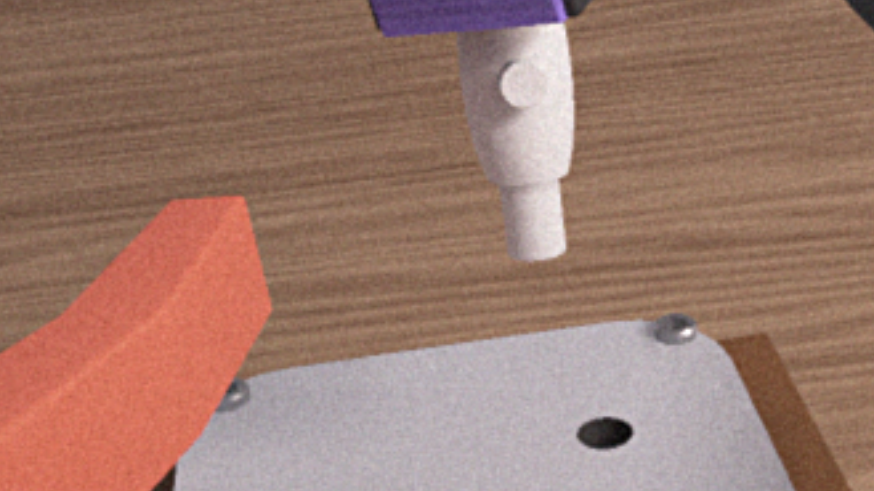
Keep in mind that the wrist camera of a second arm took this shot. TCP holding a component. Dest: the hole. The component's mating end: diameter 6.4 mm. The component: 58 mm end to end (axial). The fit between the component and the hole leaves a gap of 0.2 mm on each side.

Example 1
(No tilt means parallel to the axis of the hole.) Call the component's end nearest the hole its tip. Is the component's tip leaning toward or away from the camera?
It's leaning toward the camera.

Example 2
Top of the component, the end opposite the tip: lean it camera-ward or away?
Camera-ward

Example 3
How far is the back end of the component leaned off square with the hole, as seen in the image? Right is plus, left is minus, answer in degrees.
-2°

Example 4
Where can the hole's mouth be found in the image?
(605, 433)

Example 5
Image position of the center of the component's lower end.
(537, 252)

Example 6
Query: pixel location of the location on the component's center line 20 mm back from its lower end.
(515, 72)

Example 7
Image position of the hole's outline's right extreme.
(633, 430)

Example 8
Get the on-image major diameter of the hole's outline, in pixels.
57 px

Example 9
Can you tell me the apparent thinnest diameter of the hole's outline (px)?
32 px

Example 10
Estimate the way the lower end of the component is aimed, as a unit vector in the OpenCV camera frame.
[0.09, 0.93, 0.35]

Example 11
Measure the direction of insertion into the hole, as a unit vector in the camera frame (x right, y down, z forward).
[0.05, 0.85, 0.53]

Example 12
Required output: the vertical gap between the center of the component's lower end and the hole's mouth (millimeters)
25 mm

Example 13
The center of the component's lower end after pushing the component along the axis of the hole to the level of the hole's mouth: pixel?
(554, 435)
